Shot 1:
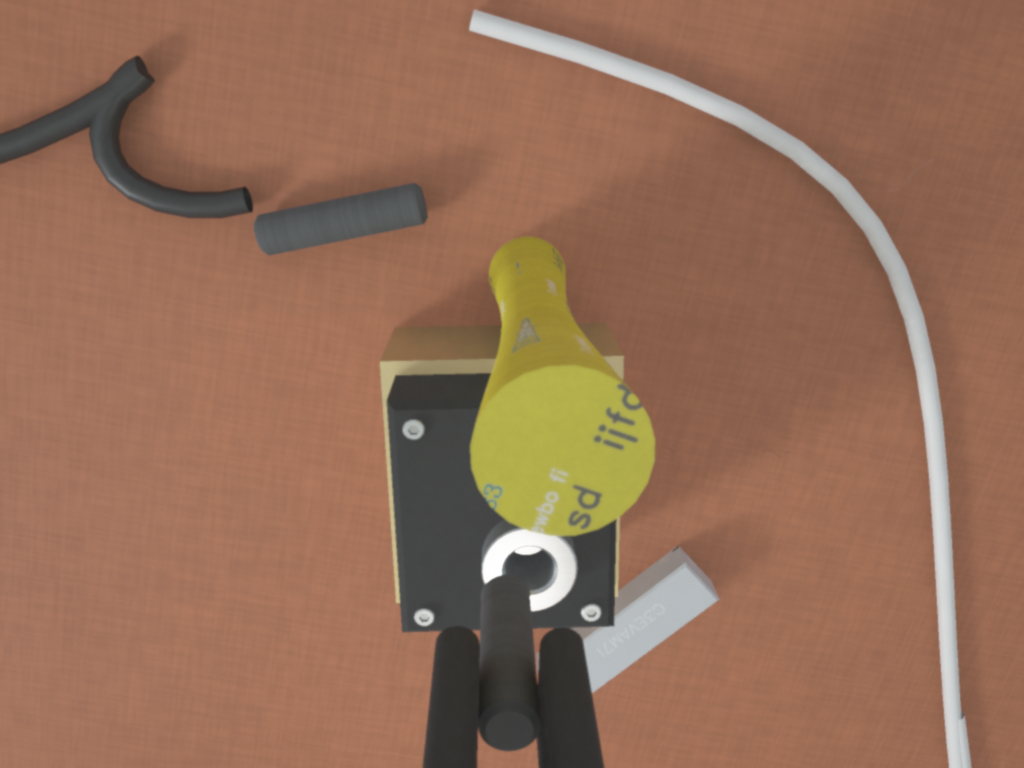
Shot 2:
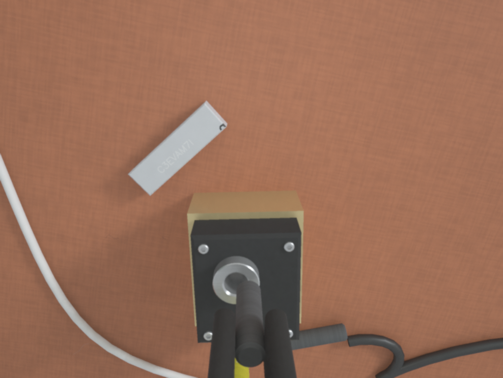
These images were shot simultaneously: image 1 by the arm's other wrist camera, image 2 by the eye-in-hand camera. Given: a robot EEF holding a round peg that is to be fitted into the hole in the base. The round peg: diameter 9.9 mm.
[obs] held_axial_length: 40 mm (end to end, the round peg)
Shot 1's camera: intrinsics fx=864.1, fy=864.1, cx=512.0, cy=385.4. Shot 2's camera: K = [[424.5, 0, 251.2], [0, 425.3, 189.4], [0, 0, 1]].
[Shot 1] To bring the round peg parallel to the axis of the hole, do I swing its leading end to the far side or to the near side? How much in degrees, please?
0°
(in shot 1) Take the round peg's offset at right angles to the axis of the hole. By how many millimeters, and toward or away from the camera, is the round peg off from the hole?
1.0 mm away from the camera.
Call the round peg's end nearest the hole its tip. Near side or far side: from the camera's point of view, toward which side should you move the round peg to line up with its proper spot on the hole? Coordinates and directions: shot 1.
Near side
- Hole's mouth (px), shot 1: (529, 570)
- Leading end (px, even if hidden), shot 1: (505, 592)
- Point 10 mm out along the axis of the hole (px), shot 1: (531, 597)
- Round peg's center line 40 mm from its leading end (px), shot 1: (509, 730)
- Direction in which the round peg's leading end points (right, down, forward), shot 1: [-0.02, -0.32, 0.95]
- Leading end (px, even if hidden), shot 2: (248, 289)
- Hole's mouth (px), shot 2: (236, 284)
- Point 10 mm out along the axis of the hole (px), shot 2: (235, 297)
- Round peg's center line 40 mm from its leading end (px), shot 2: (250, 356)
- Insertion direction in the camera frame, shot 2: [-0.02, -0.32, 0.95]
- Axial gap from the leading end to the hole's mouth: 6.3 mm
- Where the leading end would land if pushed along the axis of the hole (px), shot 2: (248, 281)
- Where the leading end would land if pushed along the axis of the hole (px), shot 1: (505, 576)
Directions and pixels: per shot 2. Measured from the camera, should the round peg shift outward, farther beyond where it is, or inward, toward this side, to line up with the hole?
Outward
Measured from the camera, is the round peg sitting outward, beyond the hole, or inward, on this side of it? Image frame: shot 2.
Inward
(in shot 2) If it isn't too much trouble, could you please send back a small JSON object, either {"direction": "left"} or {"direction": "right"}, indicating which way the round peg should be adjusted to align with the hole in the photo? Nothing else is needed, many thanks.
{"direction": "left"}
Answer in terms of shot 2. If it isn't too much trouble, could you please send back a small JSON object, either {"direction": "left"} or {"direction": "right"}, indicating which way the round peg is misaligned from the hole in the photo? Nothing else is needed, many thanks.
{"direction": "right"}
